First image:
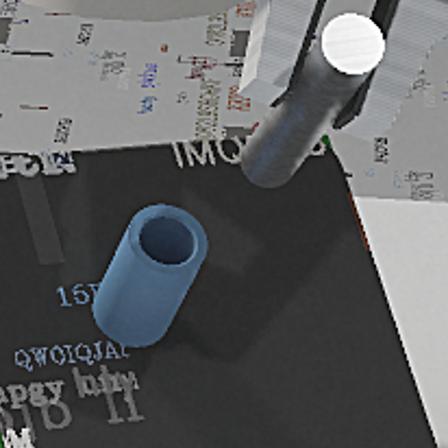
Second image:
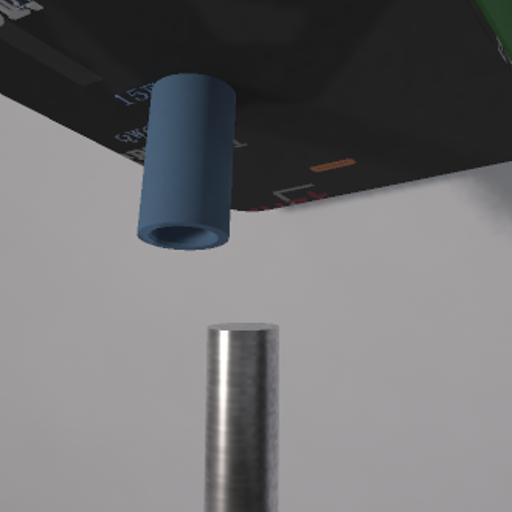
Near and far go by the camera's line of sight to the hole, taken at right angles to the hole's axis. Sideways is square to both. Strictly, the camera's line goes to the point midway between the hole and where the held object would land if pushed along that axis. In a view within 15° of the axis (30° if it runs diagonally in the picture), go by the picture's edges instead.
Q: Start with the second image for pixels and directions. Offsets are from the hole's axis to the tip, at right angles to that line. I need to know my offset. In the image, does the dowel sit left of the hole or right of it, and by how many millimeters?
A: Right of it, 8.8 mm
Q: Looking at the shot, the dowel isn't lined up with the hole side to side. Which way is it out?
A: Right
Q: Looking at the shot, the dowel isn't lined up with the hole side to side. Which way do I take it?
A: Left
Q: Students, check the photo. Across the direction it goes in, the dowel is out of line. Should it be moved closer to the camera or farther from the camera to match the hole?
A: Farther
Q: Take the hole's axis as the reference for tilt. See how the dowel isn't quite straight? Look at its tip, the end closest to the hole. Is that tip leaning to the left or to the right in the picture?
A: Left
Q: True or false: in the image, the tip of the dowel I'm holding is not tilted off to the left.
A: False
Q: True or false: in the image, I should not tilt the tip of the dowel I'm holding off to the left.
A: True
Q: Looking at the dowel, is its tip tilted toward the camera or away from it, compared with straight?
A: toward
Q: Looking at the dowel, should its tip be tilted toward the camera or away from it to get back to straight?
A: away
